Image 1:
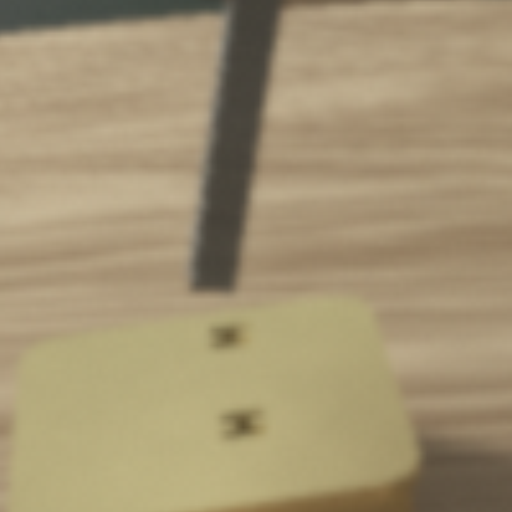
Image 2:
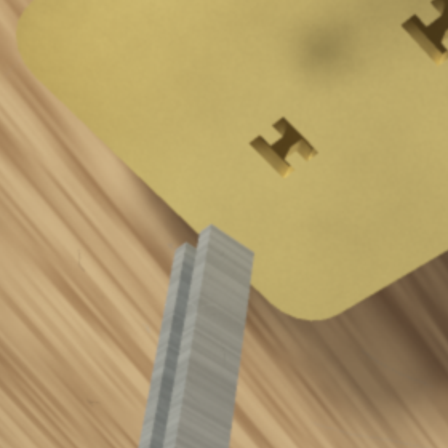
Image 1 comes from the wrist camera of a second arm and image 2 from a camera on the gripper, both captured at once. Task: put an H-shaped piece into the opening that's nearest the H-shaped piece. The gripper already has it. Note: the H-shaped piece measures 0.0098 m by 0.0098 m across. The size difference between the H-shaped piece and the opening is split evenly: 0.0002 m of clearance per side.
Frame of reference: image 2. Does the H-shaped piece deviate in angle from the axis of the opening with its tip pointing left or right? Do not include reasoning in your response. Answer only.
left

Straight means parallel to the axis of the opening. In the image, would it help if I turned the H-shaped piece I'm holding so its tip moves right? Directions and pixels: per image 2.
Yes

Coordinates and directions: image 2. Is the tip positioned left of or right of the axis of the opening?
left

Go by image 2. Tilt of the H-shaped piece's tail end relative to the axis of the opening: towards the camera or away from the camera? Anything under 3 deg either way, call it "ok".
away

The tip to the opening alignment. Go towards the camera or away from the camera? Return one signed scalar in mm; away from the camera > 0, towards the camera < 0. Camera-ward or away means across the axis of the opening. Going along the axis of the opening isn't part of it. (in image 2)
1

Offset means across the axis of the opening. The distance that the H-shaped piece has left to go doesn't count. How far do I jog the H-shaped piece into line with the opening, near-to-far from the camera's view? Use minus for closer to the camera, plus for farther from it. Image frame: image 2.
+1 mm
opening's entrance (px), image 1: (243, 423)
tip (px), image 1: (210, 281)
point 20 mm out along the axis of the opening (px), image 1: (232, 349)
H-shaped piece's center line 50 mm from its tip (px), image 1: (244, 64)
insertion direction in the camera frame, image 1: [0.08, 0.79, 0.60]
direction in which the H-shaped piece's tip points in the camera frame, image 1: [-0.17, 0.81, 0.56]
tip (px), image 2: (214, 251)
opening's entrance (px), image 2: (283, 148)
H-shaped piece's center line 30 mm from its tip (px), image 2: (192, 391)
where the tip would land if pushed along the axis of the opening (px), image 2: (273, 139)
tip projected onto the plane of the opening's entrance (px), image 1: (231, 425)

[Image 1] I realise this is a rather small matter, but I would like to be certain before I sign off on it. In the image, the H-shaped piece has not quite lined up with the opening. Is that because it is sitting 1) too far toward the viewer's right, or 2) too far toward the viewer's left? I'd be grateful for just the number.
2

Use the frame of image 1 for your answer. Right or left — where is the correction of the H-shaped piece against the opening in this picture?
Right
